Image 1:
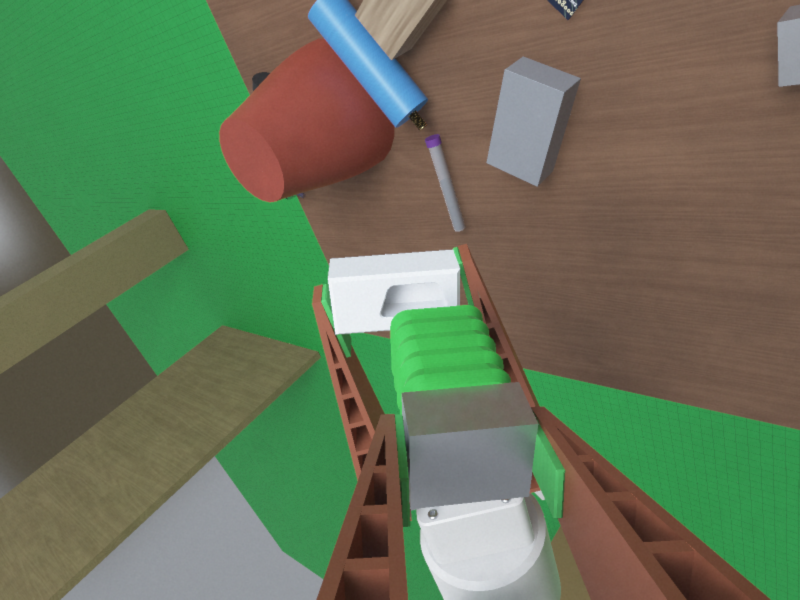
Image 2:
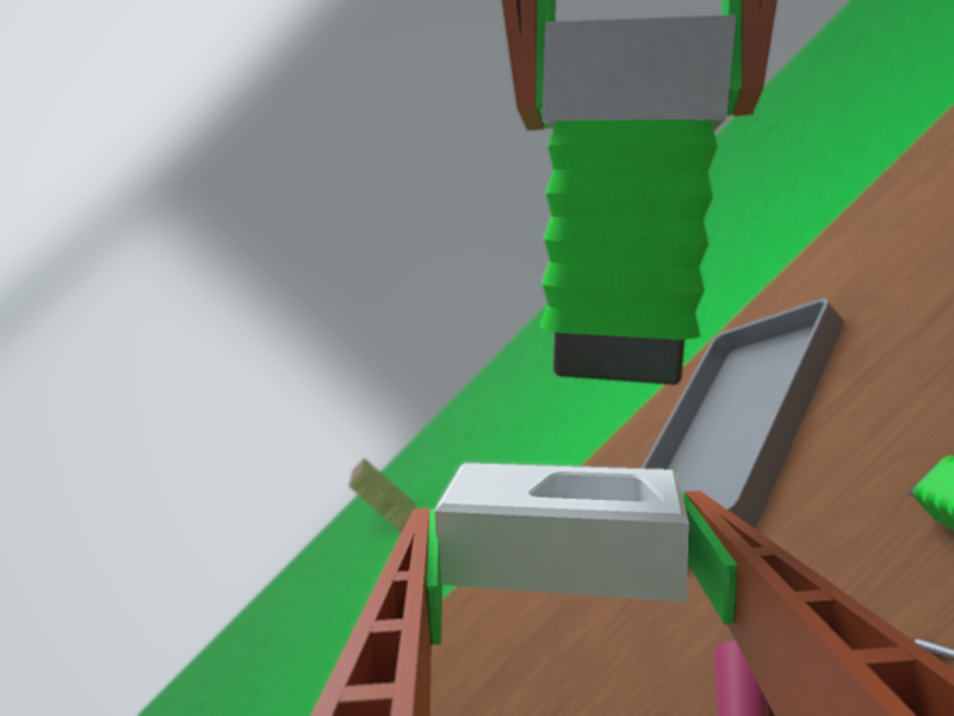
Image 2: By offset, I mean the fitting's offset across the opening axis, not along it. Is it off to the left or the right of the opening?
right
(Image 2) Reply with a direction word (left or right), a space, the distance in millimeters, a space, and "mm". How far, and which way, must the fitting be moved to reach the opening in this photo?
left 3.9 mm
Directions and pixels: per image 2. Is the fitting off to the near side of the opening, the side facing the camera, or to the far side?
far
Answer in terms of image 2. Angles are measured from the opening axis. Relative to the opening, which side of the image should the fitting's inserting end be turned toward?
Right
